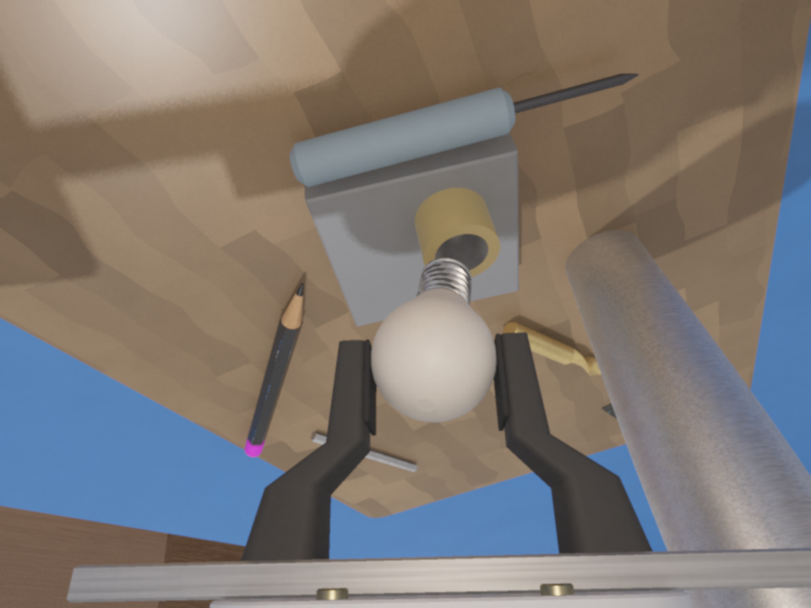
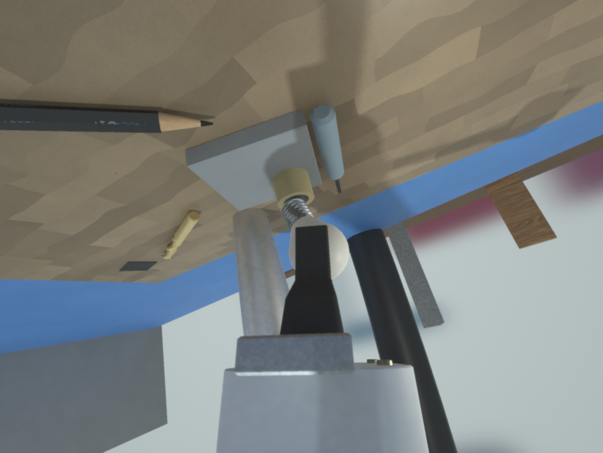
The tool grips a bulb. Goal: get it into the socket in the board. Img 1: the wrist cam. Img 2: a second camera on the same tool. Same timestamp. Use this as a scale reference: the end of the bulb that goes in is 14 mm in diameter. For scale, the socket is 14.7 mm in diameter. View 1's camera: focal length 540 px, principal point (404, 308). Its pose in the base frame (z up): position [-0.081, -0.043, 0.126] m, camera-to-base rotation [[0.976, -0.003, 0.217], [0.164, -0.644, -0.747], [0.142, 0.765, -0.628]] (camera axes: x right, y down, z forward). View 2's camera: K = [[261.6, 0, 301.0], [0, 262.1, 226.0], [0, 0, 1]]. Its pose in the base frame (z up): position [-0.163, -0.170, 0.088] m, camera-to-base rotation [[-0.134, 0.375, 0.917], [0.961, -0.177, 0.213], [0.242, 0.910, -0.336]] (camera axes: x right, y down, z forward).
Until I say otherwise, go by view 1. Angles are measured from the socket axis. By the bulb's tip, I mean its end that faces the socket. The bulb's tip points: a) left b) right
b

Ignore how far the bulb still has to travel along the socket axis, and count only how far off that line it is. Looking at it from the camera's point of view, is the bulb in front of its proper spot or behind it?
behind

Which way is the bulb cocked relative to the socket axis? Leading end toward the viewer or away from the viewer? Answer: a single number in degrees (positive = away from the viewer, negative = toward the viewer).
16

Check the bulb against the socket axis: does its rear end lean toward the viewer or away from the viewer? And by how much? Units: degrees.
16 degrees toward
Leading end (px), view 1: (446, 278)
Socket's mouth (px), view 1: (461, 254)
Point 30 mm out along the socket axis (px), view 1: (488, 343)
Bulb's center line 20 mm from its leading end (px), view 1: (438, 327)
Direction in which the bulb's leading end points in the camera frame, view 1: [0.16, -0.62, 0.77]
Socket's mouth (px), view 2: (296, 201)
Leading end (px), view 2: (292, 207)
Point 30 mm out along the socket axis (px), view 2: (309, 252)
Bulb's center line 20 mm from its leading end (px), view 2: (308, 234)
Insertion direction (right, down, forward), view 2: [-0.24, -0.91, 0.34]
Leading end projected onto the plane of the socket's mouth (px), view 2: (290, 198)
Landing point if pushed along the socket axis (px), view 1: (442, 263)
